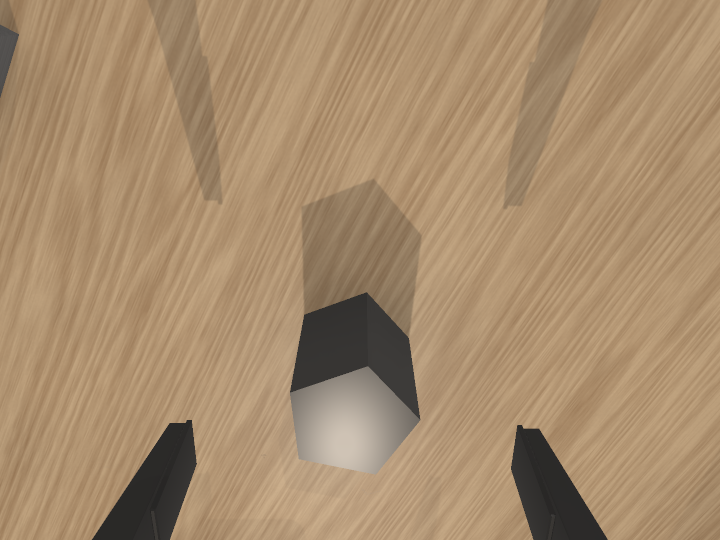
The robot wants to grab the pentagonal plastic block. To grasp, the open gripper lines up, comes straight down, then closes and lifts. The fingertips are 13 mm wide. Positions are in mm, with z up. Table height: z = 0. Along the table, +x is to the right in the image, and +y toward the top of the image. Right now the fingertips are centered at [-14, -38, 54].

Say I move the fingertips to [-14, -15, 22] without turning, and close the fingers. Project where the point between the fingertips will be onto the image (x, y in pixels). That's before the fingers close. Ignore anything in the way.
[355, 294]

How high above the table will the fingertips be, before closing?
22 mm

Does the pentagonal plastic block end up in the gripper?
No
